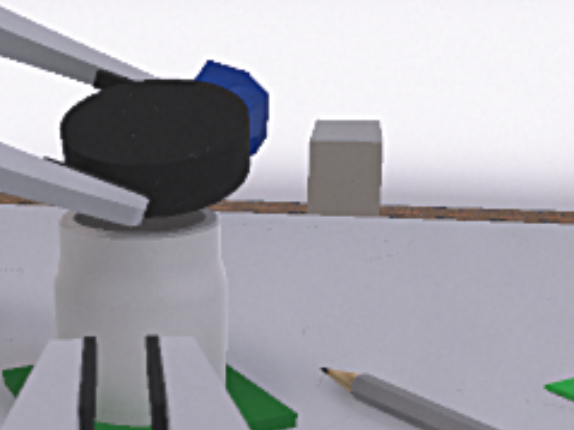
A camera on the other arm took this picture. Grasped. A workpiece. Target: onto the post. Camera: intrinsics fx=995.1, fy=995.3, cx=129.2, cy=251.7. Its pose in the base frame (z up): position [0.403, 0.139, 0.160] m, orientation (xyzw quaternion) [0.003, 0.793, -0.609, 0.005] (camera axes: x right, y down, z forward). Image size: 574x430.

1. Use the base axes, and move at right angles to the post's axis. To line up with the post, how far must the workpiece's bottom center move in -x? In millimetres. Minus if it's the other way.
-5.2
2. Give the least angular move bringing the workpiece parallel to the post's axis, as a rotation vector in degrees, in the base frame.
[19, -5, 0]
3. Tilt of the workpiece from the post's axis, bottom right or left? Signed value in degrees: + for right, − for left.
4
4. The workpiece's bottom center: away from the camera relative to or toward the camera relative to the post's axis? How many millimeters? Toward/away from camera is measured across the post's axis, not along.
Hard to tell from this view: probably between 7.0 mm toward and 6.0 mm away. A closer look or another angle would help.
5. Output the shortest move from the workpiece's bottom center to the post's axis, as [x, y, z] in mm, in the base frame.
[5.2, -1.4, 0.0]
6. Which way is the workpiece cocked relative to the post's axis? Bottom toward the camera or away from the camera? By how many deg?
Away, 19°
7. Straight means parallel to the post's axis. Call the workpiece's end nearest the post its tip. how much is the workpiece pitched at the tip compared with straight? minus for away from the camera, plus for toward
-19°
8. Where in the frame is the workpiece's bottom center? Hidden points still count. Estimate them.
(158, 169)
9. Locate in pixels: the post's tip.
(139, 216)
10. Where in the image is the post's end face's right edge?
(217, 215)
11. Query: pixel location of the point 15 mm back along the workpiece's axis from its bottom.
(153, 120)
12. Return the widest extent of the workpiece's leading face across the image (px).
183 px
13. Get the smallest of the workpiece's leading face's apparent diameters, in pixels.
90 px
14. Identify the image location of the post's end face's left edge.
(61, 216)
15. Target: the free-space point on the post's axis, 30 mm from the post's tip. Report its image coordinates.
(138, 108)
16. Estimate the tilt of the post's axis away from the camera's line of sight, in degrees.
77°
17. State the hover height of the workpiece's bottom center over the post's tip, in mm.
13.4 mm
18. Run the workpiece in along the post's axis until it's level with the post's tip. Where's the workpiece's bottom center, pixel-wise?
(158, 217)
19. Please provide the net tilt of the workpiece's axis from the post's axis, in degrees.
20°
